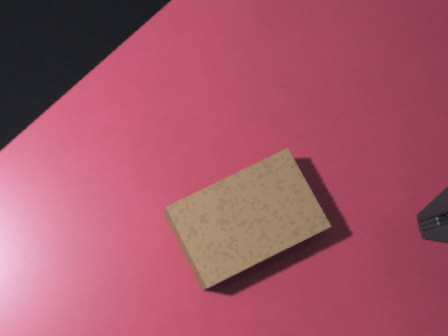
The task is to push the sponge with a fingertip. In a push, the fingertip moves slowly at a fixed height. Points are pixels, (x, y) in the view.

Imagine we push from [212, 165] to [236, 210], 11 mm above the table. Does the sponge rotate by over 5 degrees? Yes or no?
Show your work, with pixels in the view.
In the view, it goes mostly down.
The center of mass is at [244, 220].
The push's line passes through the center of mass.
Pushing down, through the center of mass, slides it with almost no turn.
Answer: No
